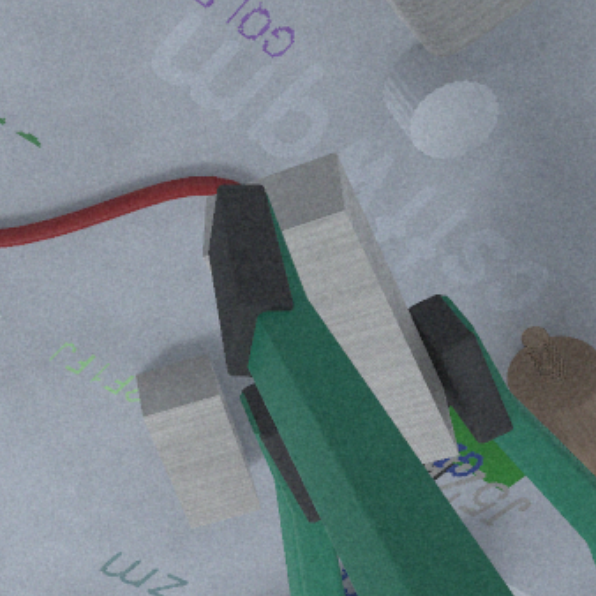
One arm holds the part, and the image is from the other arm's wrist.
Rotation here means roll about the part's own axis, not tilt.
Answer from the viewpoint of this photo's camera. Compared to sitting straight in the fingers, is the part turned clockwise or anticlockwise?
Clockwise
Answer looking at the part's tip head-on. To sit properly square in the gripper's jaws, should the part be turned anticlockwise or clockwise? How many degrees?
16.3 deg anticlockwise
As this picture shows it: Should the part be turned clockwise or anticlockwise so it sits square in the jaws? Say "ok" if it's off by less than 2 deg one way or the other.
Anticlockwise
